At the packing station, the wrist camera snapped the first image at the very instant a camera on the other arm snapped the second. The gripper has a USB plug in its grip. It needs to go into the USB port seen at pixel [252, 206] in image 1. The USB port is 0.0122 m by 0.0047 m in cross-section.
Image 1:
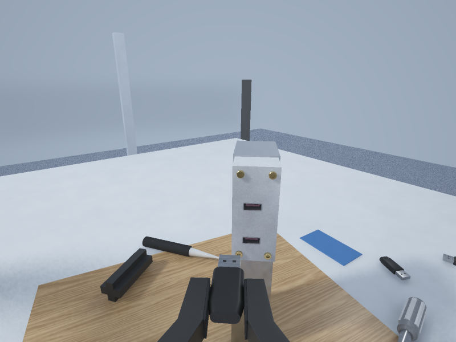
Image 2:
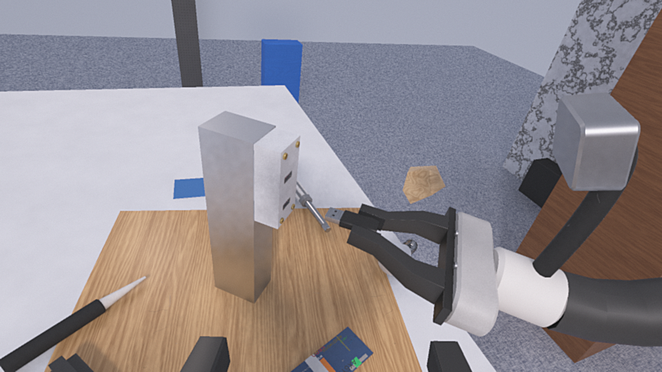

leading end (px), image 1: x=229, y=258
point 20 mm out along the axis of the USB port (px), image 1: x=252, y=221
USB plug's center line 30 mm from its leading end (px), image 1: x=226, y=299
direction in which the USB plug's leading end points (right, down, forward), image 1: [0.06, -0.30, 0.95]
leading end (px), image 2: x=327, y=213
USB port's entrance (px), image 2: x=288, y=177
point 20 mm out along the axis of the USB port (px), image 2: x=311, y=184
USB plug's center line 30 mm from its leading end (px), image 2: x=365, y=224
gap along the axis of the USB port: 0.0401 m
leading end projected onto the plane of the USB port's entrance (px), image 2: x=280, y=197
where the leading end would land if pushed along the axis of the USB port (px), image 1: x=234, y=221
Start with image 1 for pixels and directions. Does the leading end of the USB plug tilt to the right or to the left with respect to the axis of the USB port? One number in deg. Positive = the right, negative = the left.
-2
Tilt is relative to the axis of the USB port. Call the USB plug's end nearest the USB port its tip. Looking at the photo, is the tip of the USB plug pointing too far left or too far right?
It's pointing too far left.
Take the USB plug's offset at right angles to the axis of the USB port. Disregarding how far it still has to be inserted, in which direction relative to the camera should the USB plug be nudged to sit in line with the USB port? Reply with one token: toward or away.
toward
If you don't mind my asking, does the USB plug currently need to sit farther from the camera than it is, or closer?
closer
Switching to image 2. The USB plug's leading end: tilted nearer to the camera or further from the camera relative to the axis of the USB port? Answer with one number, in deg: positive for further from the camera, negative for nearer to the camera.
-1
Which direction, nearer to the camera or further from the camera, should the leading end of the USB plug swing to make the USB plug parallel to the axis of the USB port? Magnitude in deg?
further, 1°
